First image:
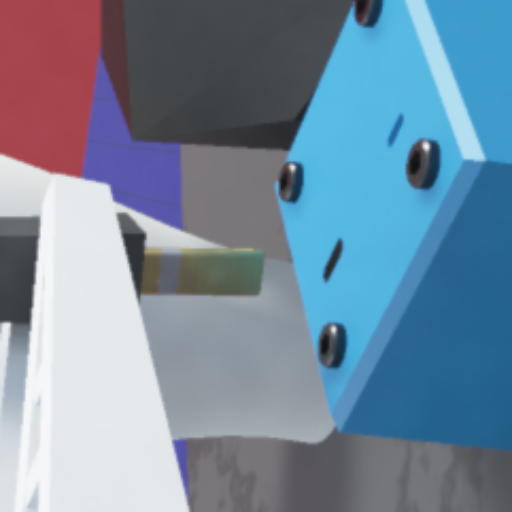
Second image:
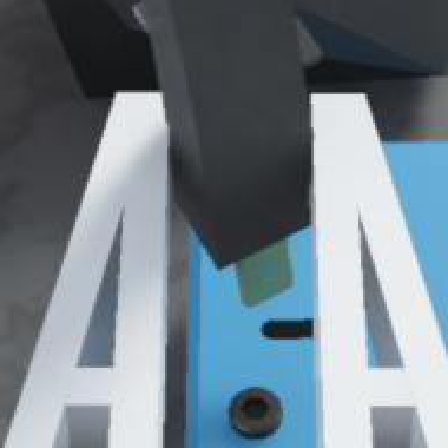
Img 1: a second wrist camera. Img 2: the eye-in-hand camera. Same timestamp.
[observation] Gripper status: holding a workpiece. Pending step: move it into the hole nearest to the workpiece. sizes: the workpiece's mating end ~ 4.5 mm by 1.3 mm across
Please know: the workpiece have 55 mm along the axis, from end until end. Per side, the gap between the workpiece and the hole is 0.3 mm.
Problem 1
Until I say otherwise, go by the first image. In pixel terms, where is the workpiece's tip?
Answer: [260, 272]
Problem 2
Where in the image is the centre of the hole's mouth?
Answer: [333, 260]
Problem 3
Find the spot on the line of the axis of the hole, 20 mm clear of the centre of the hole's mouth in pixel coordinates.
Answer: [125, 234]
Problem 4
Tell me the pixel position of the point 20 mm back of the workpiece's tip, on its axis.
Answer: [49, 270]
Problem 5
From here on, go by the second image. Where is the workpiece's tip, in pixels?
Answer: [268, 291]
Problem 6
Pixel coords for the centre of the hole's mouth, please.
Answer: [292, 329]
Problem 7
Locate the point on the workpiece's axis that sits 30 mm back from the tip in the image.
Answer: [227, 61]
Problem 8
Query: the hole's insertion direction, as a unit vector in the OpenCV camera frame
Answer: [0.03, 0.60, 0.80]
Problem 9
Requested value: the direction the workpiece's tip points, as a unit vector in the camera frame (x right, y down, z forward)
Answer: [0.09, 0.52, 0.85]
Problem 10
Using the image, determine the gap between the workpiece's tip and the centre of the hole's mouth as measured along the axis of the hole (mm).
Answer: 6.7 mm
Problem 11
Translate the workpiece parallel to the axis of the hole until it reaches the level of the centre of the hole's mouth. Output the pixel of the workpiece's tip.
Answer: [270, 339]
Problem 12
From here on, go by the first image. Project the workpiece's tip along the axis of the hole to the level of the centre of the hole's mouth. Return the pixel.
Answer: [328, 281]
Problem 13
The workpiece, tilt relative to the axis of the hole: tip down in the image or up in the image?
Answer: Up
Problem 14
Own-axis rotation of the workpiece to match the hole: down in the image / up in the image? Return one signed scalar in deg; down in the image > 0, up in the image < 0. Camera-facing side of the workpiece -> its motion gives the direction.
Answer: 27
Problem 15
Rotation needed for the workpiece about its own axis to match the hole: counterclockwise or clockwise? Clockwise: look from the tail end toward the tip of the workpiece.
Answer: Clockwise
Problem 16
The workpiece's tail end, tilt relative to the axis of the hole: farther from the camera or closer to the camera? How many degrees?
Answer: Closer, 2°
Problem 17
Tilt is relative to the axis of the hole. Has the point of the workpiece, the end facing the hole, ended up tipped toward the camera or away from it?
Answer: Away from it
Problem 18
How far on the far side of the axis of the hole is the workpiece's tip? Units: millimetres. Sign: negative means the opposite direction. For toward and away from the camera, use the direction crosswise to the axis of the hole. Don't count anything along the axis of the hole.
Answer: 0.5
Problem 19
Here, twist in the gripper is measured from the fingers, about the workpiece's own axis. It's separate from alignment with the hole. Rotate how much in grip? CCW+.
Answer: -27°
